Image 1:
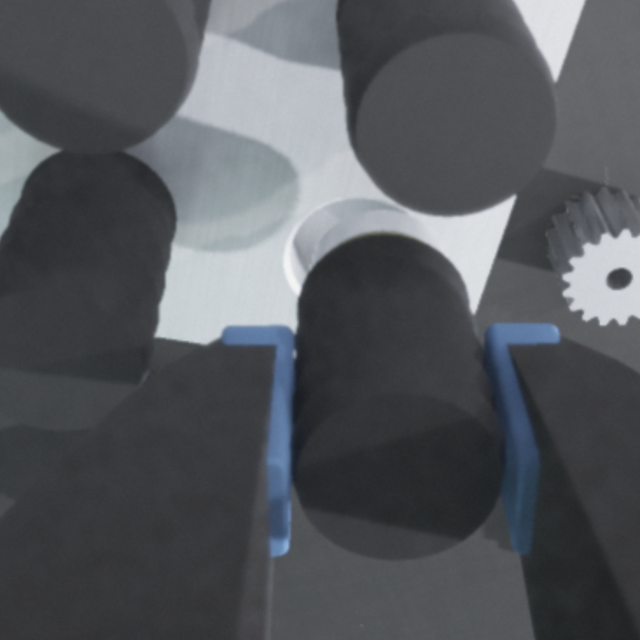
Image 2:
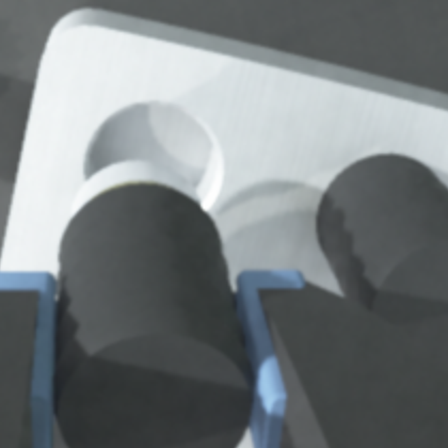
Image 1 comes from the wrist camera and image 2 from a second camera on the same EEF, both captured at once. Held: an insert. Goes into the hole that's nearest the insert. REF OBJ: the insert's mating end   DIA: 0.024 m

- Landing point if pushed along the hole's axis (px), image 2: (135, 195)
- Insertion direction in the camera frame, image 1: [-0.03, -0.55, 0.84]
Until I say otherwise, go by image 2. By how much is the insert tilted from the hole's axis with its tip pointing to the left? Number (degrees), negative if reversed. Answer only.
1
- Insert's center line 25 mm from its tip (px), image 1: (386, 346)
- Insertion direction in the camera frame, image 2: [0.02, -0.36, 0.93]
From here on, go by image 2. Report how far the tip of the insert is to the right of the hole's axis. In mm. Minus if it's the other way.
-3.7
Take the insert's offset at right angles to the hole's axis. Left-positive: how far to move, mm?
-3.7 mm
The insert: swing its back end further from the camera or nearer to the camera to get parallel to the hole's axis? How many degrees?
6° nearer
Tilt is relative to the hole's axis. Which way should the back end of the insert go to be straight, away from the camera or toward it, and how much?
Toward the camera, 6 degrees.
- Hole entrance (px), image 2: (153, 168)
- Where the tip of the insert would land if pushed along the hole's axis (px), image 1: (374, 233)
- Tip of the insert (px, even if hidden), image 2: (137, 219)
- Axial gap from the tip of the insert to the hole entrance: 12.9 mm
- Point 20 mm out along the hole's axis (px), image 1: (362, 322)
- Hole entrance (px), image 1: (356, 259)
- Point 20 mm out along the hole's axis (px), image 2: (157, 203)
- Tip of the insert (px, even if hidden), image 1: (379, 271)
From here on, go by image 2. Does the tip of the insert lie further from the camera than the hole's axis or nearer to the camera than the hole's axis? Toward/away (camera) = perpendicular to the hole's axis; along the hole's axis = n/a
Further
